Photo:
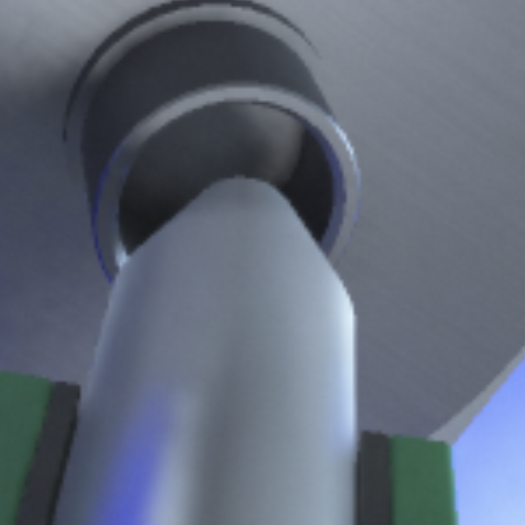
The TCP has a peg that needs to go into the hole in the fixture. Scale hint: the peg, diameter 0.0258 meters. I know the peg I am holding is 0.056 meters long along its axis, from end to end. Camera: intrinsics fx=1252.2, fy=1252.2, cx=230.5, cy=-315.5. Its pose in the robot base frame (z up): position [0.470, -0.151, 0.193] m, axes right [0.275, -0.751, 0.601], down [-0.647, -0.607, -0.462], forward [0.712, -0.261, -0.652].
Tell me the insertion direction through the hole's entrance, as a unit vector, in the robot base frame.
[0.75, 0.00, -0.67]

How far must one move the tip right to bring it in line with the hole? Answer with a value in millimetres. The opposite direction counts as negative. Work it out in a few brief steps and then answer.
Tip at (243, 219), hole at (229, 211)
Gap along the axis ≈ 1.9 mm
Pushed straight in, it lands at (240, 210)
Its miss has a component of 10.3 px right
Scale that way ≈ 8.64 px/mm
Offset = 10.3 / 8.64 = 1.2 mm
Answer: -1.2

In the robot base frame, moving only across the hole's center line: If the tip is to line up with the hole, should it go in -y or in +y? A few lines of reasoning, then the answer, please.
Move right ≈ -1.2 mm, along [0.56, -0.54, 0.63]
Move away from the camera ≈ -0.4 mm, along [-0.36, -0.84, -0.41]
y: -1.2 × -0.54 + -0.4 × -0.84 = 1.0 mm
Answer: +y

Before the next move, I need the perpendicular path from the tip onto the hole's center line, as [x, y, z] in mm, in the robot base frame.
[-0.5, 1.0, -0.6]

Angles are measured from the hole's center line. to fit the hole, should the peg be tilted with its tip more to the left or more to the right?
left

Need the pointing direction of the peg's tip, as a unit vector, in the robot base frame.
[0.89, -0.15, -0.43]

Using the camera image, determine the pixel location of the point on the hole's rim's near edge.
(197, 116)

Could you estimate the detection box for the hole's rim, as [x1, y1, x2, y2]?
[119, 108, 336, 311]

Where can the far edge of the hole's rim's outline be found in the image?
(261, 302)

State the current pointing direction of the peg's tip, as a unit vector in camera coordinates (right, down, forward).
[0.10, -0.29, 0.95]

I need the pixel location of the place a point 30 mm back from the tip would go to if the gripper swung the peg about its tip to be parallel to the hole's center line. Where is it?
(310, 410)
